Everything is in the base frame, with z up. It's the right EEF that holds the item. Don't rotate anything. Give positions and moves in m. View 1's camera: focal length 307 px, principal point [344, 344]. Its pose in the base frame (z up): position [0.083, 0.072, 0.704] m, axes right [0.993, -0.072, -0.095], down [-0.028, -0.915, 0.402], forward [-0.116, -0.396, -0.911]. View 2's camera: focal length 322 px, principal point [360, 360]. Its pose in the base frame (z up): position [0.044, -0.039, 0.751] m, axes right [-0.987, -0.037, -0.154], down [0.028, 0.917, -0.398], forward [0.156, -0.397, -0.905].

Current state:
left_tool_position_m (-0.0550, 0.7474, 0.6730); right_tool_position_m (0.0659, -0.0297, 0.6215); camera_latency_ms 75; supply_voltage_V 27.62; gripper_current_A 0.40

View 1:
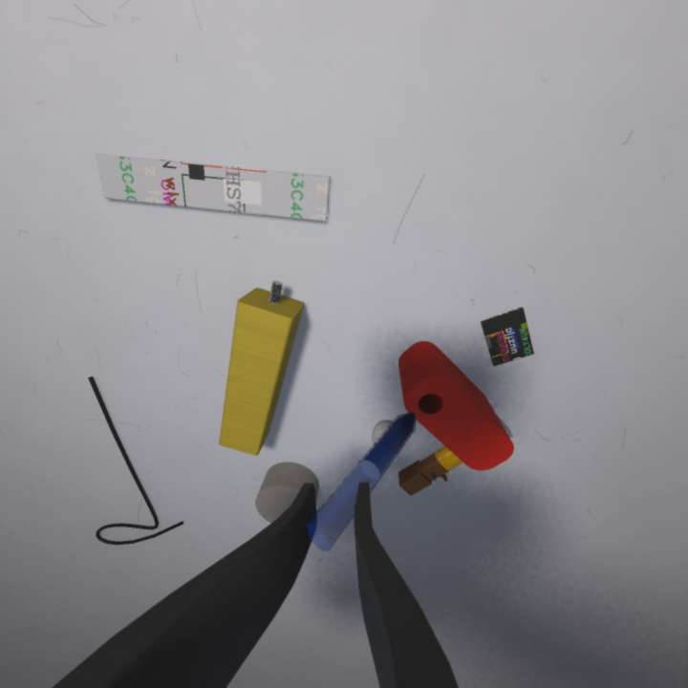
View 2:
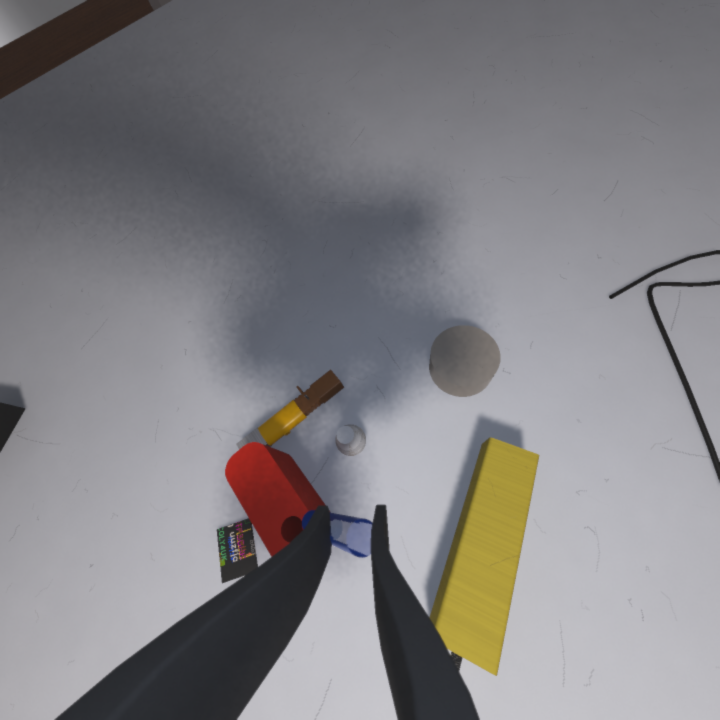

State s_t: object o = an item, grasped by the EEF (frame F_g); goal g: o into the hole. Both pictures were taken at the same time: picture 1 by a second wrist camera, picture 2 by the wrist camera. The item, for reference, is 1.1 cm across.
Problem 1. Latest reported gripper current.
0.40 A

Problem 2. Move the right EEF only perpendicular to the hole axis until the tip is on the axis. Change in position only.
(0.0090, 0.0046, 0.0000)
